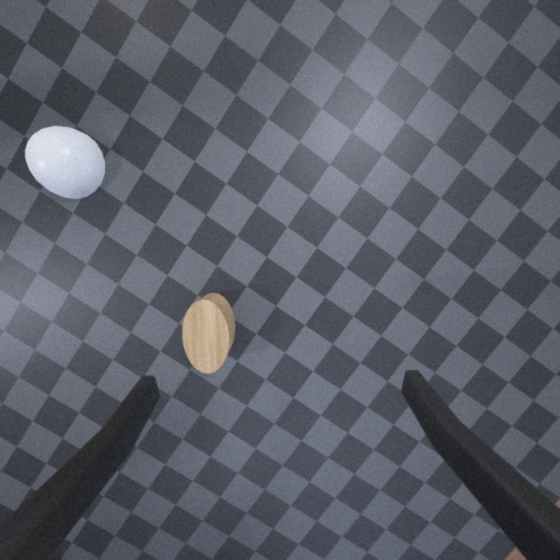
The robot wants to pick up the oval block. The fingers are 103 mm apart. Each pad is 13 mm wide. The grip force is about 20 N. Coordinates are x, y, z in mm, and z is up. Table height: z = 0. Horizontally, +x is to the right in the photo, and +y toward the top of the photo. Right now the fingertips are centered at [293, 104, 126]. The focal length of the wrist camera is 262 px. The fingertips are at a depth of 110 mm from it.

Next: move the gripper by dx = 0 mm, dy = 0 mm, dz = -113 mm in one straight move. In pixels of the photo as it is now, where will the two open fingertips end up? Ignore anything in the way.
[218, 317] and [339, 314]

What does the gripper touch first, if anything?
The oval block

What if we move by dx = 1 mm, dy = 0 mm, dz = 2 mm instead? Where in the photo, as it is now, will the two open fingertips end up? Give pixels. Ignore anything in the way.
[156, 390] and [407, 385]

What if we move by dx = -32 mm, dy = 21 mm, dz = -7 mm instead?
[89, 332] and [325, 328]

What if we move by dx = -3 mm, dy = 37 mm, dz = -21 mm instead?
[166, 291] and [380, 287]

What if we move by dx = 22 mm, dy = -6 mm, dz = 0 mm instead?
[211, 401] and [453, 396]
